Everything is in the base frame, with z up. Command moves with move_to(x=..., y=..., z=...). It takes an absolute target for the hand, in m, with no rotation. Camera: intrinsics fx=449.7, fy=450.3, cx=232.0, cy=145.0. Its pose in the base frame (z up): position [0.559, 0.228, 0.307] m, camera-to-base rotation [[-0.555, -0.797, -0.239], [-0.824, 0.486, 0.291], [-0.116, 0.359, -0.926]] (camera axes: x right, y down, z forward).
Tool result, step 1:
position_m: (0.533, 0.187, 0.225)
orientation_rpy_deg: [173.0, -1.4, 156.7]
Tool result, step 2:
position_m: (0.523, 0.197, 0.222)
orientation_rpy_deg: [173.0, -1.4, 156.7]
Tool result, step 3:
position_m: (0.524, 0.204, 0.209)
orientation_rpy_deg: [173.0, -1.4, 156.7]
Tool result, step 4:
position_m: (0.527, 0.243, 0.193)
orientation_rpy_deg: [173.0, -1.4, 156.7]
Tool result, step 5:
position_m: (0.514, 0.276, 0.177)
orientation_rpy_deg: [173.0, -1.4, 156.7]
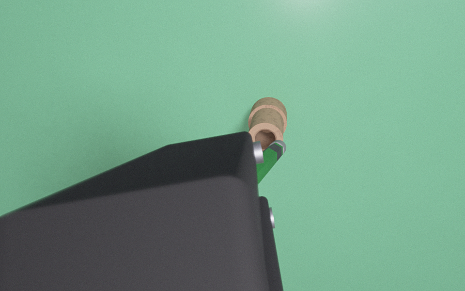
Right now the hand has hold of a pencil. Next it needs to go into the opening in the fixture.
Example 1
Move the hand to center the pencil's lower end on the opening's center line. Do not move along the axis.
move_to(x=0.519, y=0.283, z=0.177)
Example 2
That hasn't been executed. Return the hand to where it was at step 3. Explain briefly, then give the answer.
Now at (0.514, 0.276, 0.177)
Move by (0.010, -0.072, 0.032)
x: 0.514 + 0.010 = 0.524
y: 0.276 - 0.072 = 0.204
z: 0.177 + 0.032 = 0.209
Answer: move_to(x=0.524, y=0.204, z=0.209)
